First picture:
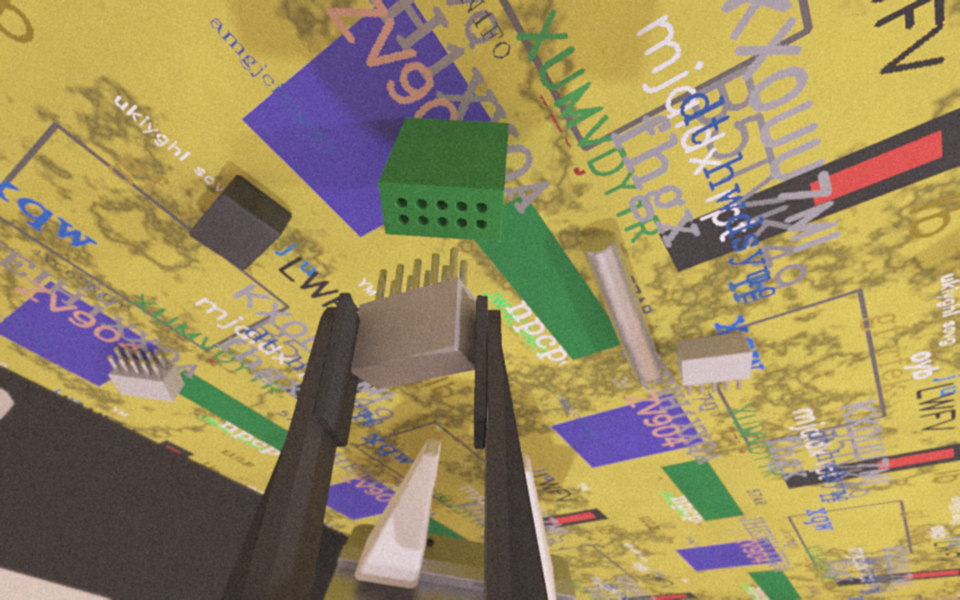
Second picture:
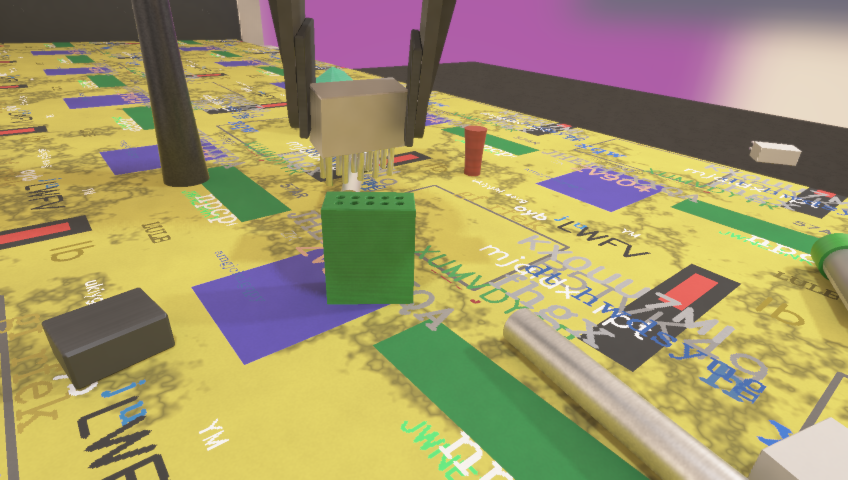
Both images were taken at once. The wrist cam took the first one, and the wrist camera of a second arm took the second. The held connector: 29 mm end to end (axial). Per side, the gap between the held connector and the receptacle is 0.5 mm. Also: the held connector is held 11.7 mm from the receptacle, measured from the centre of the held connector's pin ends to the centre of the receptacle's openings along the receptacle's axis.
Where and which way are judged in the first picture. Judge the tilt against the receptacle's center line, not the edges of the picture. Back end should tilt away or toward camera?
toward

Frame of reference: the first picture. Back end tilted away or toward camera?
away

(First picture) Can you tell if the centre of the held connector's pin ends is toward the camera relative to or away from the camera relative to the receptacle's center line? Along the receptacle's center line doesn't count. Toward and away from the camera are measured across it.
away

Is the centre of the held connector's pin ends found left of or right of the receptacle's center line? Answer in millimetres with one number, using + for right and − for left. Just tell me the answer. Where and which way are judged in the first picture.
-1.5

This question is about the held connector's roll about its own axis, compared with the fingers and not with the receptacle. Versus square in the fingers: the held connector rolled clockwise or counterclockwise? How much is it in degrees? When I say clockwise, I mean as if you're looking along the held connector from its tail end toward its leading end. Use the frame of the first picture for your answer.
26° counterclockwise

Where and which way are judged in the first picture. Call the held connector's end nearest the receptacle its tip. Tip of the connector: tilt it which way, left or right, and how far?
6° to the right

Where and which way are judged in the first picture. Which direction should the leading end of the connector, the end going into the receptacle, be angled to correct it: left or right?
right

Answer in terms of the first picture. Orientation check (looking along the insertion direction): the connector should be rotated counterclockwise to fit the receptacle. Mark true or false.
False

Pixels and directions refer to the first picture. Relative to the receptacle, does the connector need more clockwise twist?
Yes.
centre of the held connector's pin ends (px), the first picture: (423, 266)
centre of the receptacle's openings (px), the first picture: (441, 214)
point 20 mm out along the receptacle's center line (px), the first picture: (430, 264)
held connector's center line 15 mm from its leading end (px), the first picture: (418, 317)
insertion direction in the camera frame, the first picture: [0.07, -0.69, 0.72]
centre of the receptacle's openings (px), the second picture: (369, 200)
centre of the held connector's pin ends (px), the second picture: (357, 175)
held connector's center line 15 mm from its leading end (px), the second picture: (358, 131)
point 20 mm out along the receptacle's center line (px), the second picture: (368, 143)
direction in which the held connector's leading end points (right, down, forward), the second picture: [-0.12, 0.78, 0.61]
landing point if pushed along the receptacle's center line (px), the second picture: (358, 209)
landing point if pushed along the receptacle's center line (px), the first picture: (430, 238)

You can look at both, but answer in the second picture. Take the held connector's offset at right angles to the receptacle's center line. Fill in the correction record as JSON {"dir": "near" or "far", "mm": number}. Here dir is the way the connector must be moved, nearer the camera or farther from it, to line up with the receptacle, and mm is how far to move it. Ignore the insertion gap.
{"dir": "far", "mm": 7.8}

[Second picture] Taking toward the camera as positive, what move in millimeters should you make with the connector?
-7.8 mm

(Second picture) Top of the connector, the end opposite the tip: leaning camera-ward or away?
Camera-ward
